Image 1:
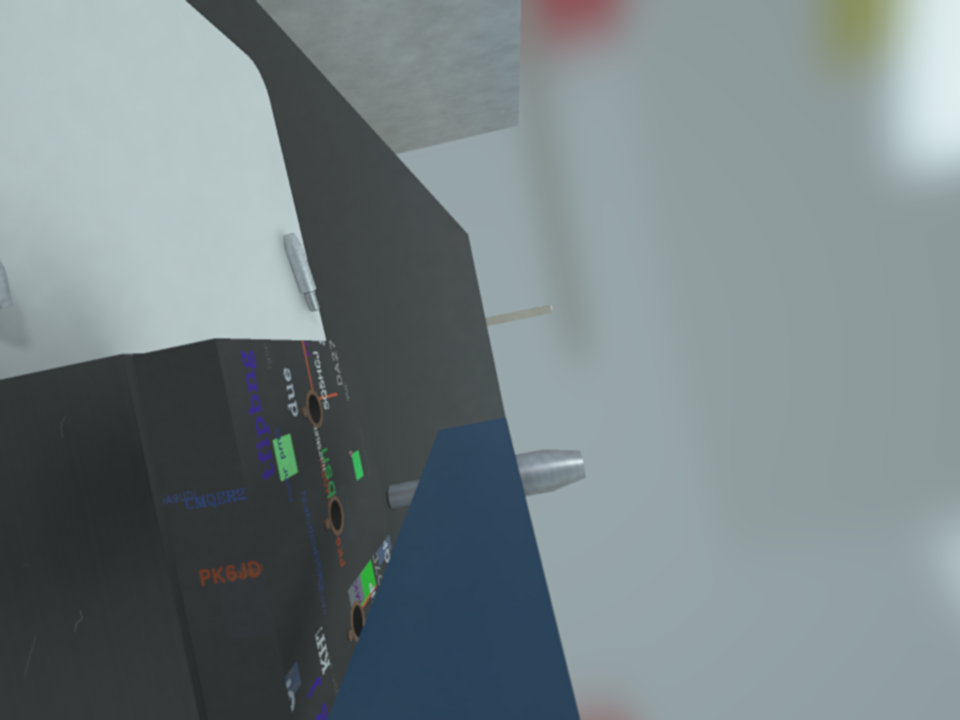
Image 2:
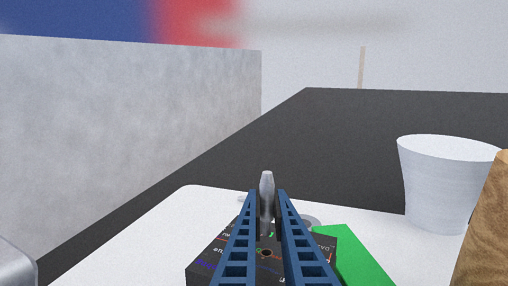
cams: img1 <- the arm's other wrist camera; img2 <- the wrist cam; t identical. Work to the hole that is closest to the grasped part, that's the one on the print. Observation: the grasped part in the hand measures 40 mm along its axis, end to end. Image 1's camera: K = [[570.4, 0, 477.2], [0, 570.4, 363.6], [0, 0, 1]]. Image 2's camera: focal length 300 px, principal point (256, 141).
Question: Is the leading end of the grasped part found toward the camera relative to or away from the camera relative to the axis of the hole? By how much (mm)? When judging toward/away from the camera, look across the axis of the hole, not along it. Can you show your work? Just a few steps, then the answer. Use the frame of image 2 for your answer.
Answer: Image 2: tip at (266, 234), hole at (266, 252)
Image 1: tip at (388, 499), hole at (336, 515)
Let g be the gap along the axis, d the offset away from image 2's camera, and s the offset to the right in image 2
s ≈ -0.1 mm
In image 2 it looks 10.1 mm out along the axis: 0.81 g + 0.59 d = 10.1
In image 1 it looks -1.4 mm across the axis (down is positive): -0.57 d + 0.82 s = -1.4
Solving: g = 10.8 mm, d = 2.3 mm
Final answer: Away, 2.3 mm
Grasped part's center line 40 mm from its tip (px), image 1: (580, 464)
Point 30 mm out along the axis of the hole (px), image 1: (479, 489)
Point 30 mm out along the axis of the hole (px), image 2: (266, 208)
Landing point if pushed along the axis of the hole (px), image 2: (266, 250)
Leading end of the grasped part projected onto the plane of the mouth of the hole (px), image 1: (338, 507)
